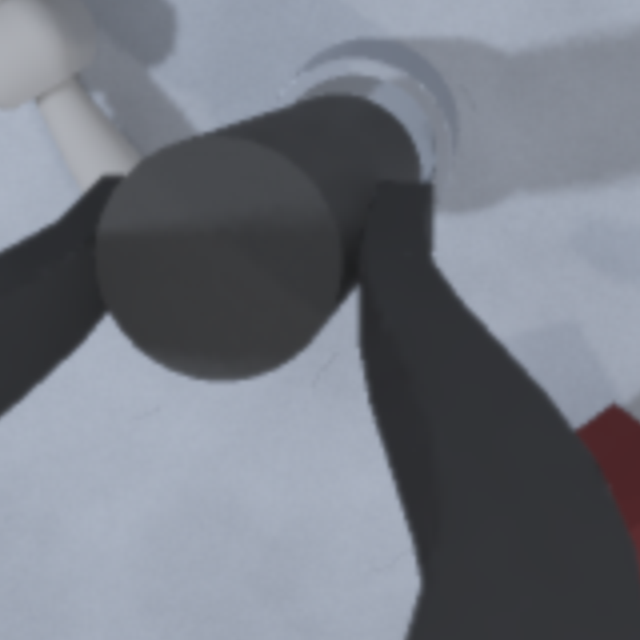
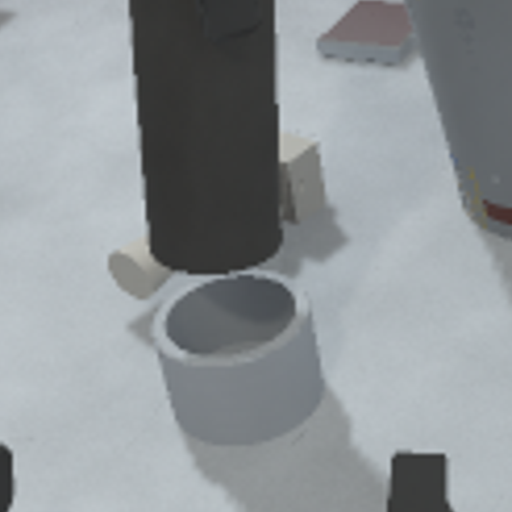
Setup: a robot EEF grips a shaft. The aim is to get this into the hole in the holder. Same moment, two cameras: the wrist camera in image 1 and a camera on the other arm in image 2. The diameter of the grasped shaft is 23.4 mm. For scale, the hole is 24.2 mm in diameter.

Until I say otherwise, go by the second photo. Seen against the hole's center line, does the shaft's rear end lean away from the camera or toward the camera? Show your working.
If it were straight, the shaft would be seen about 58° from end-on
It's seen about 61° from end-on
Its rear end leans 61 - 58 = 3° away from the camera, so its tip points toward the camera
Answer: Away

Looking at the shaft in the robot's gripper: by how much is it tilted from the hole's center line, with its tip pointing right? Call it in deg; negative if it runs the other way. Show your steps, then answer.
Tip at [215, 241]
30 mm back along its center line: [206, 82]
If it were straight, that would be at [183, 90]
The difference has a component of 23.5 px right
At about 6.12 px/mm, that's 23.5 / 6.12 = 3.8 mm
Its rear end leans asin(3.8 / 30) = 7° that way, so its tip points left
Answer: -7
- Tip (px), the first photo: [339, 176]
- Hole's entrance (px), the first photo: [356, 153]
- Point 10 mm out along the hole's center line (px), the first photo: [349, 169]
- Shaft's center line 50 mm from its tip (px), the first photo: [263, 229]
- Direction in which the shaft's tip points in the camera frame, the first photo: [0.04, -0.12, 0.99]
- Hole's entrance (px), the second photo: [230, 314]
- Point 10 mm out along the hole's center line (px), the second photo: [220, 269]
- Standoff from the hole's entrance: 15.3 mm
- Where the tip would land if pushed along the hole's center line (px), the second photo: [230, 311]
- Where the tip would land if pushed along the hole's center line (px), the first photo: [351, 151]

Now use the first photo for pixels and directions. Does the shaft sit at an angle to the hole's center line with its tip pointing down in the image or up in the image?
Down

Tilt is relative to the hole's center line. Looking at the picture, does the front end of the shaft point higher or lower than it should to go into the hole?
lower
